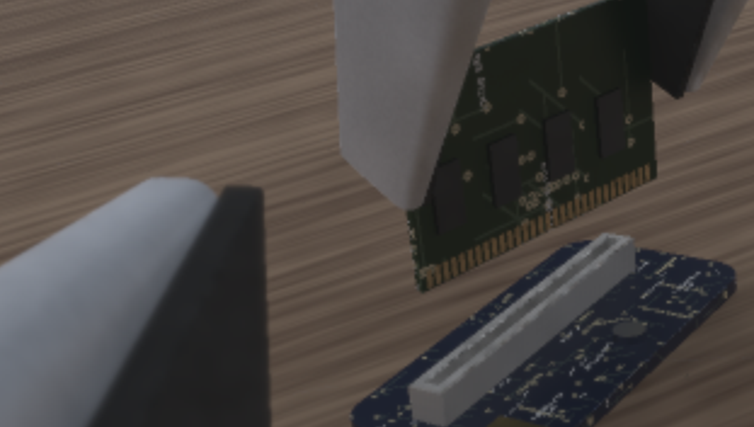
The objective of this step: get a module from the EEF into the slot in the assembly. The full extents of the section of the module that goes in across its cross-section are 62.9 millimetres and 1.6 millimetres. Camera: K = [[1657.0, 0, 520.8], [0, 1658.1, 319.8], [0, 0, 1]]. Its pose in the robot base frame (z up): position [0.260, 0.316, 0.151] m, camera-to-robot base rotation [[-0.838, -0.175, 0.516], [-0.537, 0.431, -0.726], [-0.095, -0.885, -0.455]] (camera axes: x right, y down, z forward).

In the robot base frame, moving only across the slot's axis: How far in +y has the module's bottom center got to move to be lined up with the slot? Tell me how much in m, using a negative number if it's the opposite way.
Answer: 0.0087
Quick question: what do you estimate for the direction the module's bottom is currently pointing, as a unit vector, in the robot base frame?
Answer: [0.00, 0.00, -1.00]
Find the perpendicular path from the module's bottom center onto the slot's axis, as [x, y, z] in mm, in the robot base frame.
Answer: [-0.9, 8.7, 0.0]
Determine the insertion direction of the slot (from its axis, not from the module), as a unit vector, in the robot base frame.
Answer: [0.00, 0.00, -1.00]
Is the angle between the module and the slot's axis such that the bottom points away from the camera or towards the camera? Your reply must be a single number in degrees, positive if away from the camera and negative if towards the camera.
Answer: 0
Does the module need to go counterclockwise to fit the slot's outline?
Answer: Yes
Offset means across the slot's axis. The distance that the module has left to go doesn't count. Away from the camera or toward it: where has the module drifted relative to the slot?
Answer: Away from it
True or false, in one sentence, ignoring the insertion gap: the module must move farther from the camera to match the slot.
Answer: False, it must not move farther from the camera.
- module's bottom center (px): (544, 231)
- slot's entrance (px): (529, 305)
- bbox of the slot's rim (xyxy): [426, 238, 618, 383]
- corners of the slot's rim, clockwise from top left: (426, 380), (607, 238), (618, 239), (438, 383)
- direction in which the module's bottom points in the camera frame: [0.09, 0.89, 0.46]
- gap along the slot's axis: 0.0114 m
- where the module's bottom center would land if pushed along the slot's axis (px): (549, 285)
